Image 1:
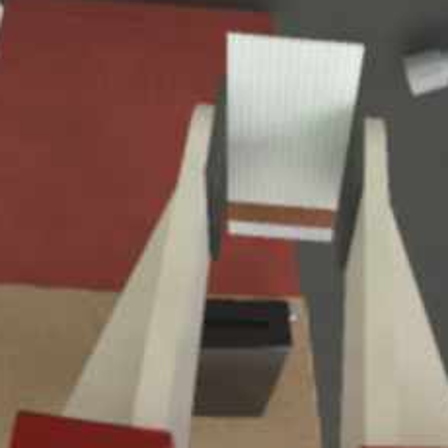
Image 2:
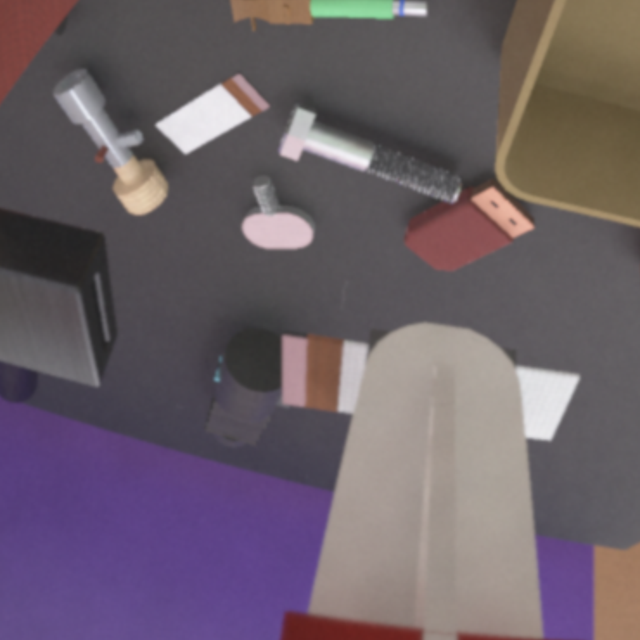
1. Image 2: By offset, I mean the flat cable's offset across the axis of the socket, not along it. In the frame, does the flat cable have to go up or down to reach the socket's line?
It has to go up in the frame.

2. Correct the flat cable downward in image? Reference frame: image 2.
No

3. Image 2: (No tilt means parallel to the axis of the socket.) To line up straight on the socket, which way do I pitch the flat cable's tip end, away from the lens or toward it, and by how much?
Toward the lens, 6.0°

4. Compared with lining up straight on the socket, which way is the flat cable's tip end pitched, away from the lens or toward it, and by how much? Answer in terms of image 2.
Away from the lens, 6.0°

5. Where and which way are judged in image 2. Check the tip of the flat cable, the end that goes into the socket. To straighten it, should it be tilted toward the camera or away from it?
Toward the camera

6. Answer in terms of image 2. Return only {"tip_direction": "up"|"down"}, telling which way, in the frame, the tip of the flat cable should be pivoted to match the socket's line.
{"tip_direction": "up"}

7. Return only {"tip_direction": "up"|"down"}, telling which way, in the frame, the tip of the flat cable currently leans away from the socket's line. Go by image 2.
{"tip_direction": "down"}

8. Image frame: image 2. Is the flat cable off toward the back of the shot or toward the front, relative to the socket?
Toward the back

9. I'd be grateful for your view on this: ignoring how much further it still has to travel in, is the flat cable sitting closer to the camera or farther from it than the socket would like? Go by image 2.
farther
